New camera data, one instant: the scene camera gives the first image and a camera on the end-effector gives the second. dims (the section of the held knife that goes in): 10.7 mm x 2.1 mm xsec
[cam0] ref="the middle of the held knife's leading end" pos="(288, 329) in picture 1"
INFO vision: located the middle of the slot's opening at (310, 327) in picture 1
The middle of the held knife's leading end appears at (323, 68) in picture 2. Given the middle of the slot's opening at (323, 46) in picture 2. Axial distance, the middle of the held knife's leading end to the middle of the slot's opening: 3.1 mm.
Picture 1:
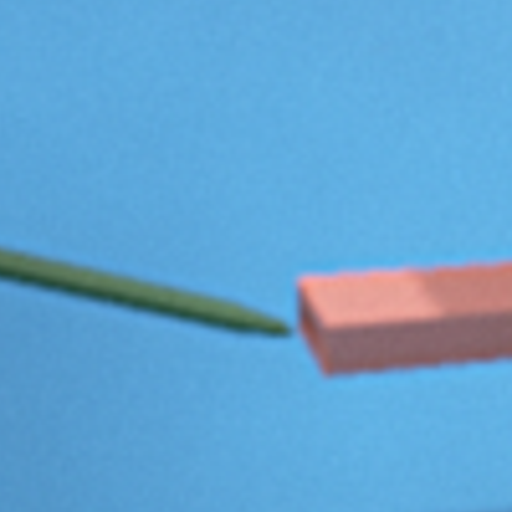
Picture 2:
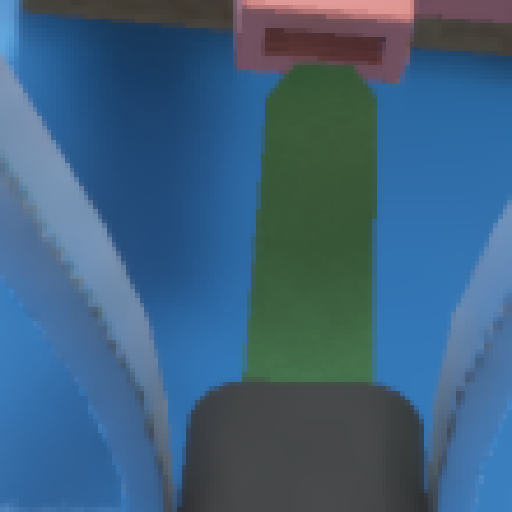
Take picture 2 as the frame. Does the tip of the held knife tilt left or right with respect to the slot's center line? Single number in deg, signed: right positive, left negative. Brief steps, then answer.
Tip at (323, 68)
50 mm back along its center line: (310, 335)
If it were straight, that would be at (326, 470)
The difference has a component of 14.1 px left
At about 11.48 px/mm, that's 14.1 / 11.48 = 1.2 mm
Its back end leans asin(1.2 / 50) = 1° that way, so its tip points right
Final answer: 1
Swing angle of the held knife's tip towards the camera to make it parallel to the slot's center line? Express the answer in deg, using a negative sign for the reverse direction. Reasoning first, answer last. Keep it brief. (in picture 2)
If it were straight, the held knife would be seen about 43° from end-on
It's seen about 25° from end-on
Its back end leans 43 - 25 = 18° towards the camera, so its tip points away from the camera
Final answer: 18
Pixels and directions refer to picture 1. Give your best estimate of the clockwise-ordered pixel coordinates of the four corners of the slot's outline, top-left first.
(300, 300), (320, 333), (319, 355), (300, 321)
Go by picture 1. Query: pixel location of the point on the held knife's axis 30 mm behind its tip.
(83, 282)
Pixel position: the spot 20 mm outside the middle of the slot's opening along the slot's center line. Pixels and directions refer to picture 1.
(171, 339)
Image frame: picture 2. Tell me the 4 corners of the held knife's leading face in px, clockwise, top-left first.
(295, 63), (351, 64), (351, 74), (295, 73)
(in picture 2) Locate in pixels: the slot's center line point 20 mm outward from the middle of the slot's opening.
(324, 194)
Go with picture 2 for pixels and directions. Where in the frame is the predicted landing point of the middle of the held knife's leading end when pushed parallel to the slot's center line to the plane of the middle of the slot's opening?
(323, 46)
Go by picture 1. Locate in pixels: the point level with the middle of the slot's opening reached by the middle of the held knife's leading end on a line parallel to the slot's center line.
(310, 327)
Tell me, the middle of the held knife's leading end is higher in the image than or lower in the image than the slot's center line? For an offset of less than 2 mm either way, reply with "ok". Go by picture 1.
ok
